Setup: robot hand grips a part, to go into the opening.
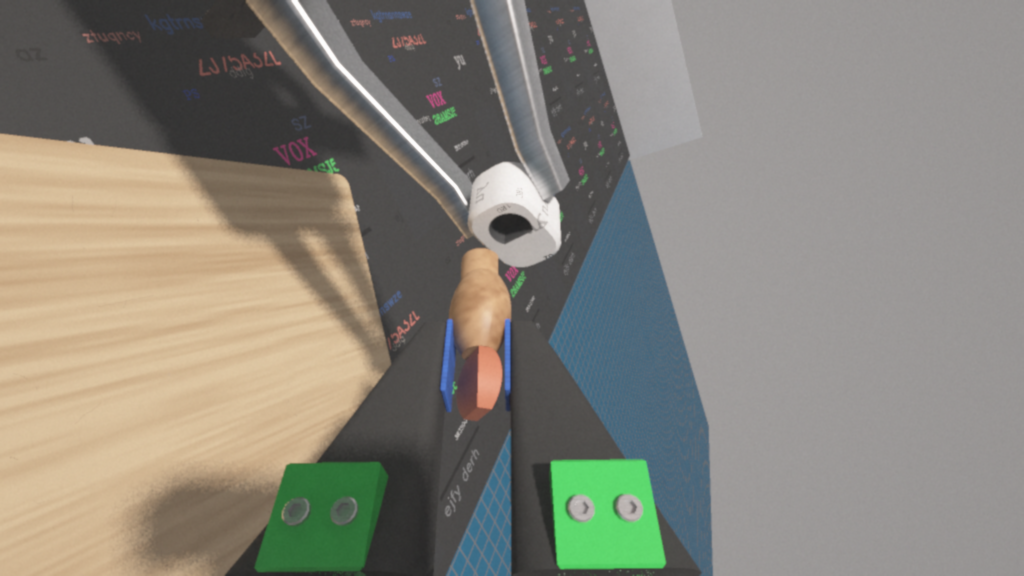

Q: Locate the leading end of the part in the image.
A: [481, 259]
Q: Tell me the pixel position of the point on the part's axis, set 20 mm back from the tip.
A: [479, 319]
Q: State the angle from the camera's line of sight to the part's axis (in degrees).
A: 52
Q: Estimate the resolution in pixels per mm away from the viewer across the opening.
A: 2.5
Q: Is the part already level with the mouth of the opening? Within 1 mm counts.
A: No
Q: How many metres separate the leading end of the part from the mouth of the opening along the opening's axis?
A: 0.006 m
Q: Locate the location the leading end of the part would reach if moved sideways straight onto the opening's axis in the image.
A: [509, 244]
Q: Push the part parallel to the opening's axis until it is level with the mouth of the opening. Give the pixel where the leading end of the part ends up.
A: [482, 245]
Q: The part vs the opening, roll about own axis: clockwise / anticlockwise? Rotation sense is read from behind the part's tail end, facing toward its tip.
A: Anticlockwise
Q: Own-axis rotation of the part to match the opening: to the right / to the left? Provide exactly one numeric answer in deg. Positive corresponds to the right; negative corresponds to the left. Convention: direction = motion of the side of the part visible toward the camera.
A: +29
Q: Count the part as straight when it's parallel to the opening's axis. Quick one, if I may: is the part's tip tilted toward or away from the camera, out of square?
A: Toward
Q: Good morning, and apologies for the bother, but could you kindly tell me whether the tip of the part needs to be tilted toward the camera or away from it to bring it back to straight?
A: Away
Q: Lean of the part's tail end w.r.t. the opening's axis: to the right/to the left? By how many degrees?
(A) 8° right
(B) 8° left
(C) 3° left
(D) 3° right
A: D
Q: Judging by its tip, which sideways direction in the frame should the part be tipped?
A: Right
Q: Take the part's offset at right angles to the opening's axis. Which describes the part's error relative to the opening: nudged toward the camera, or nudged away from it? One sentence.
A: It's nudged away from the camera.
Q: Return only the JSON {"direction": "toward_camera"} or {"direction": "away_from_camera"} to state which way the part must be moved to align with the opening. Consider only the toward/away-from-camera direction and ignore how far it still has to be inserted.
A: {"direction": "toward_camera"}
